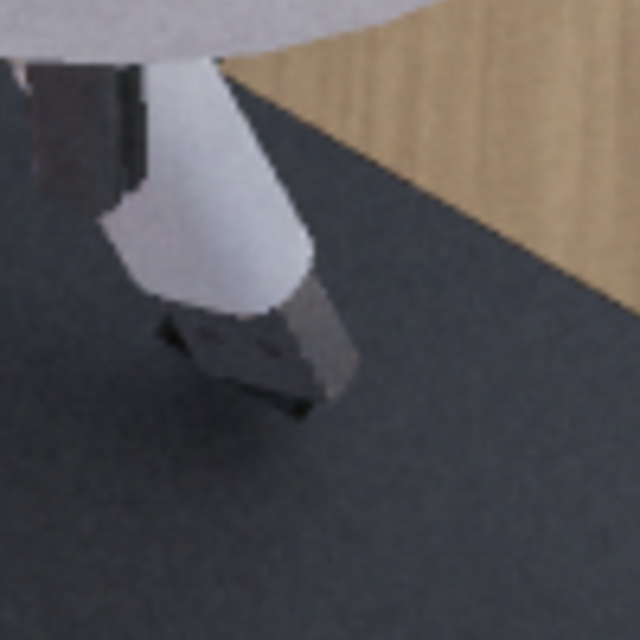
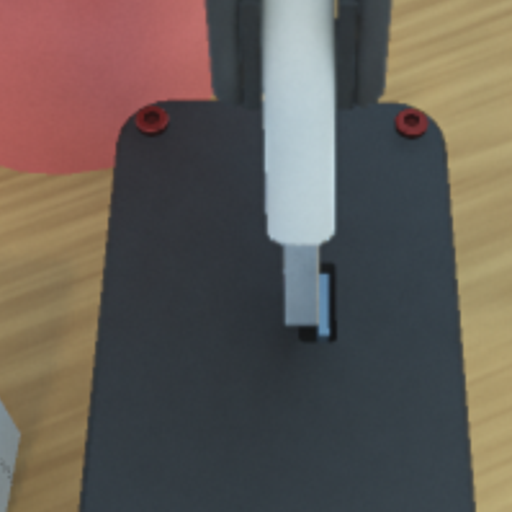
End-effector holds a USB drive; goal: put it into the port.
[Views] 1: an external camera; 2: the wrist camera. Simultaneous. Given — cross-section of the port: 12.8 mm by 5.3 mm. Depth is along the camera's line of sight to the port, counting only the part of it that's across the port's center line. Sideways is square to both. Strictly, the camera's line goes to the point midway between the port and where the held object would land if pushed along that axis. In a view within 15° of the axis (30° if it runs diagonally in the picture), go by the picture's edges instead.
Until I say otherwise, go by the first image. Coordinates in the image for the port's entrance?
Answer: (244, 352)
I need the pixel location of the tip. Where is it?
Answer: (281, 366)
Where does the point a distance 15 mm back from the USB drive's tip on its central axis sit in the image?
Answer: (209, 237)
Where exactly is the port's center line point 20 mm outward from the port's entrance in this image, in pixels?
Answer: (289, 232)
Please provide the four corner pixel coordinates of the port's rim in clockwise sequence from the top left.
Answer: (186, 282), (335, 370), (302, 424), (152, 335)
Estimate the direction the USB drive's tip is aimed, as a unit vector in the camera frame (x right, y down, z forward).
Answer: [0.42, 0.72, 0.55]
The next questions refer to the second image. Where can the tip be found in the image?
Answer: (301, 303)
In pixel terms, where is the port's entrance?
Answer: (317, 301)
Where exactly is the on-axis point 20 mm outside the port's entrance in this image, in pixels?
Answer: (322, 226)
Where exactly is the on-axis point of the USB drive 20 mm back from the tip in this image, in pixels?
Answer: (300, 165)
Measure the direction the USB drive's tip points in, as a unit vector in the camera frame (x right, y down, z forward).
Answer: [0.01, 0.88, 0.47]
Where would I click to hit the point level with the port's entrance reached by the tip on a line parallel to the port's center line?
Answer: (301, 322)
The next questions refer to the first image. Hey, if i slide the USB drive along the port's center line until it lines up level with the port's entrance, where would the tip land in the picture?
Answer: (269, 399)
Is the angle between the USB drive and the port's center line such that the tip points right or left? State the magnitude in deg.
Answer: 32.7° right
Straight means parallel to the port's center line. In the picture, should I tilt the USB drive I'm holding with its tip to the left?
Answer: Yes
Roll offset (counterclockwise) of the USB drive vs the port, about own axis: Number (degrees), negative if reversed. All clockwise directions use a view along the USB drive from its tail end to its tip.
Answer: 0.0
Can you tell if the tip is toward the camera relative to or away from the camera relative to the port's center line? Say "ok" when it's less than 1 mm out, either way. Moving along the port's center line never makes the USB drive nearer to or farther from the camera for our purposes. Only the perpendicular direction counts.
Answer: toward
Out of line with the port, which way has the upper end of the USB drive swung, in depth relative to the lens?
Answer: Away from the lens
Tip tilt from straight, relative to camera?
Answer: 4.4° toward the camera.
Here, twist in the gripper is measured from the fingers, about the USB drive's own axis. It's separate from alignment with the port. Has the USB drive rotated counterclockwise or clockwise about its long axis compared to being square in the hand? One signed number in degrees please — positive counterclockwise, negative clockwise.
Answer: -0.1
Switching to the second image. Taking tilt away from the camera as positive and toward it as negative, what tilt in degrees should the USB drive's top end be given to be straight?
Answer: -32.9°
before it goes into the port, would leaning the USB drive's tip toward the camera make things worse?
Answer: yes
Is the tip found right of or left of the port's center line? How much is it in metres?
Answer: 0.0021 m left
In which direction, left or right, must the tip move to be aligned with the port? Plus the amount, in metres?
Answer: 0.0021 m right
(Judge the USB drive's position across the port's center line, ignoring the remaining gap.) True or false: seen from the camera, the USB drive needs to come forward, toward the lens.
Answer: False
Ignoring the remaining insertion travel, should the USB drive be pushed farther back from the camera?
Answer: Yes.
